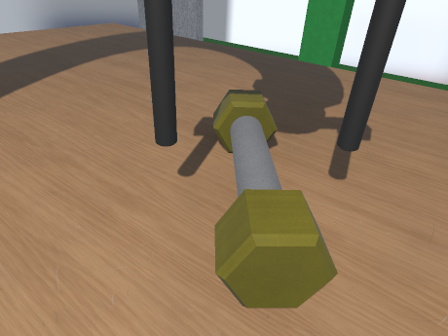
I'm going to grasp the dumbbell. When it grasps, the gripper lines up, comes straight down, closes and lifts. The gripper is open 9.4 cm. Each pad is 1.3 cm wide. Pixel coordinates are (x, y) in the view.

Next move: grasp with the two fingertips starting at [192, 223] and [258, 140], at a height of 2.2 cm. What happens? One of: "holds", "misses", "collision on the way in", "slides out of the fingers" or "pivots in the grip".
collision on the way in
